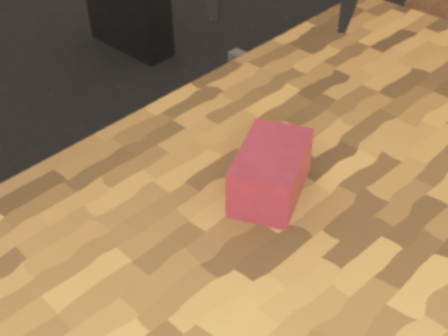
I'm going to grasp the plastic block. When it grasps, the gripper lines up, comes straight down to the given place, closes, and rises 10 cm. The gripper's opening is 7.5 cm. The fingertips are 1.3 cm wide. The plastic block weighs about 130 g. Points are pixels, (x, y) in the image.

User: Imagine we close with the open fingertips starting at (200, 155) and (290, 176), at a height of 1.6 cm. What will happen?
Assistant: A finger hits the plastic block on the way in.
